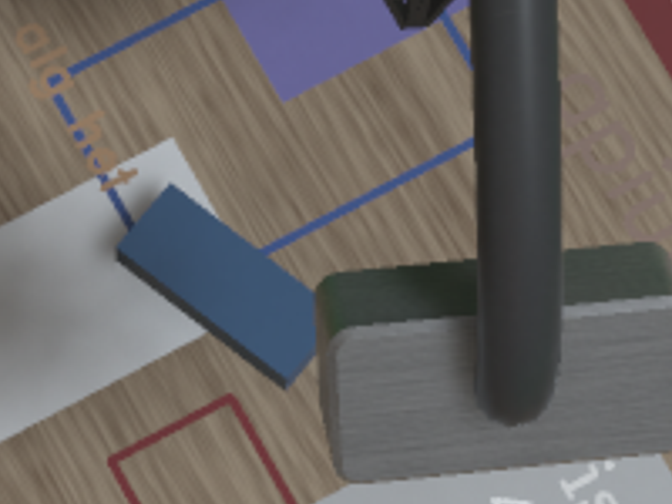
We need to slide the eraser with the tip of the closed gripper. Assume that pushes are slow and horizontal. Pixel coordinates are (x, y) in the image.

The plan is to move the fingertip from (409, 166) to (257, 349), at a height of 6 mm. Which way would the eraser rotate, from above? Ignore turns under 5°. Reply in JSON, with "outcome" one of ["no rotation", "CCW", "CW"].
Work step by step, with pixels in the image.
In the image, it goes mostly down.
The center of mass is at (228, 287).
The push's line passes right of the center of mass.
Pushing down, right of the center of mass, turns it clockwise.
Answer: {"outcome": "CW"}
